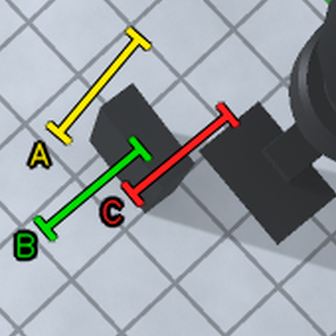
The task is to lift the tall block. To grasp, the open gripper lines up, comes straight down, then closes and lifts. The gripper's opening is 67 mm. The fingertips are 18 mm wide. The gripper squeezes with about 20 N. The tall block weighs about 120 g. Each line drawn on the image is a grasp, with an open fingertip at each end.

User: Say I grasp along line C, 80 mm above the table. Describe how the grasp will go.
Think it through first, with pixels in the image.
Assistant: Open fingertips: (132, 193) and (228, 115)
Way in: clear.
The fingers overlap it by 37 mm from their tips.
Width at the pads: 25 mm
Once gripped, the pads press on it head-on.
Weight: about 120 g
Center of mass: (139, 151), 17 mm horizontally from the middle of where it's gripped
The pads can hold that.
Answer: It's held firmly, and lifts cleanly.
